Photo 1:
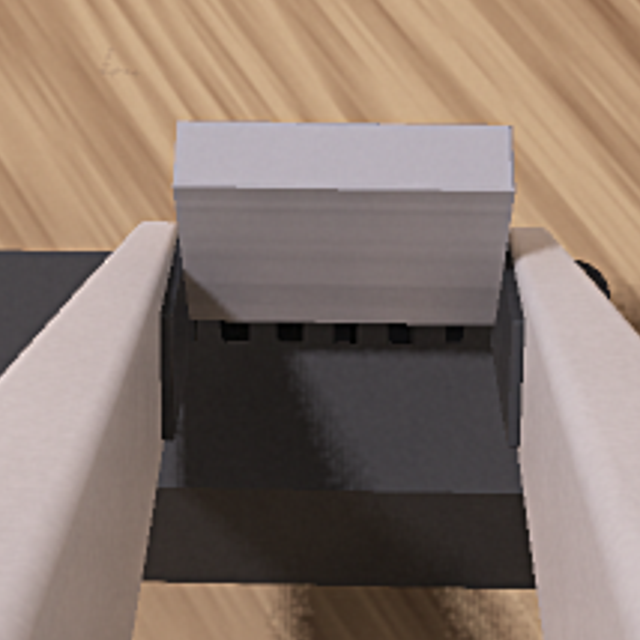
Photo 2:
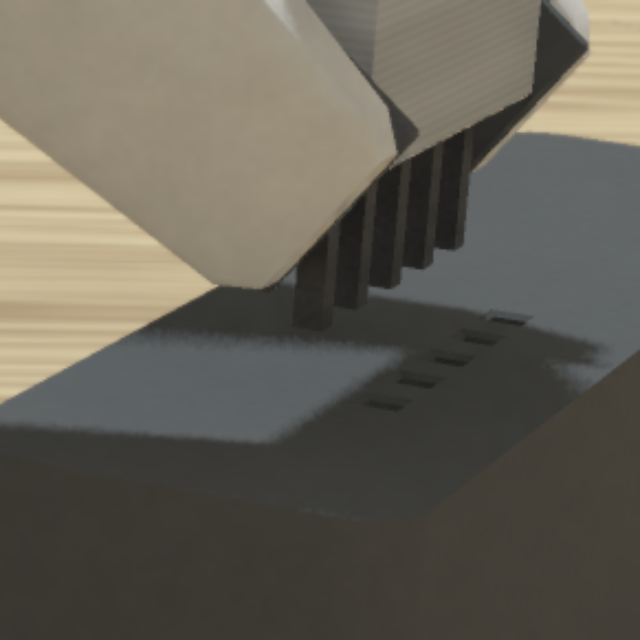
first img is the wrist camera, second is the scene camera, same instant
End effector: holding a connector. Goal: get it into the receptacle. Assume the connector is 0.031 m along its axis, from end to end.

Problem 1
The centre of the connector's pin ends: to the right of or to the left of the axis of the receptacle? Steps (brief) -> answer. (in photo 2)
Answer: Lower end at [381, 284], receptacle at [446, 357]
Gap along the axis ≈ 4.5 mm
Pushed straight in, it lands at [374, 369]
Its miss has a component of 70.9 px to the left
Scale that way ≈ 19.31 px/mm
Offset = 70.9 / 19.31 = 3.7 mm
So: Left
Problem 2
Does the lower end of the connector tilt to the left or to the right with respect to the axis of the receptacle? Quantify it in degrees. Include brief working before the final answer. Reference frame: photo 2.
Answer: Lower end at [381, 284]
10 mm back along its center line: [398, 88]
If it were straight, that would be at [398, 88]
The difference has a component of 0.0 px to the right
At about 19.98 px/mm, that's 0.0 / 19.98 = 0.0 mm
Its tail end leans asin(0.0 / 10) = 0° that way
So: 0 degrees
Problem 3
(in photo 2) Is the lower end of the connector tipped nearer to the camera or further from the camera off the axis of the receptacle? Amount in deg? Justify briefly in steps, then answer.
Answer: If it were straight, the connector would be seen about 76° from end-on
It's seen about 76° from end-on
Its tail end leans 76 - 76 = 0°
So: 0 degrees
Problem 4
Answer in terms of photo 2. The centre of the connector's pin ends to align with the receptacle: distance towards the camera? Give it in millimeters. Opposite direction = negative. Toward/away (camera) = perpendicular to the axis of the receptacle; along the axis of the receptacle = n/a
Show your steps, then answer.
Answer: Photo 2: lower end at [381, 284], receptacle at [446, 357]
Photo 1: lower end at [341, 333], receptacle at [292, 331]
Let g be the gap along the axis, d the offset away from photo 2's camera, and s the offset to the right in photo 2
s ≈ -3.7 mm
In photo 2 it looks 3.4 mm out along the axis: 0.97 g + 0.25 d = 3.4
In photo 1 it looks 4.4 mm across the axis (right is positive): -0.97 d - 0.25 s = 4.4
Solving: g = 4.4 mm, d = -3.6 mm
So: -3.6
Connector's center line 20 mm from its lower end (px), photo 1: [343, 223]
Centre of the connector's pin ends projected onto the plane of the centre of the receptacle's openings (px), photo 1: [341, 355]
